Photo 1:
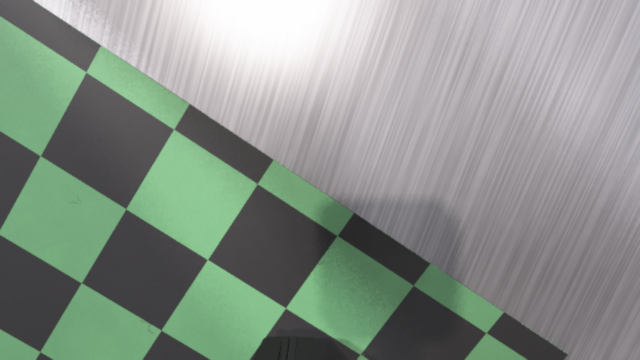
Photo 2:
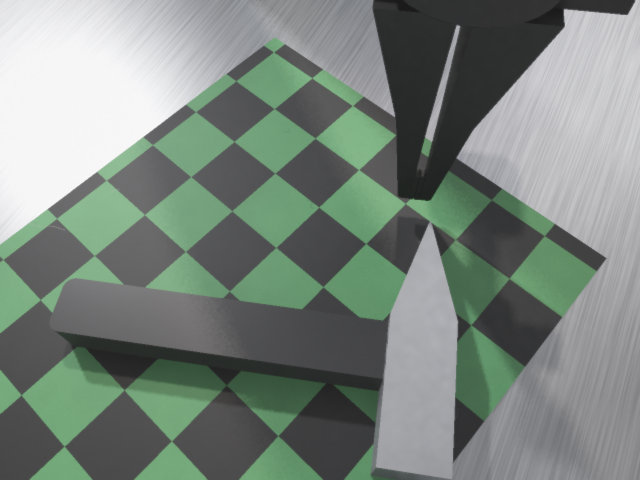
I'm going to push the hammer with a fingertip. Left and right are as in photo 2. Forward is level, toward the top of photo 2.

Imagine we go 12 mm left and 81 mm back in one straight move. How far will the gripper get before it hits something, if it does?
About 19 mm
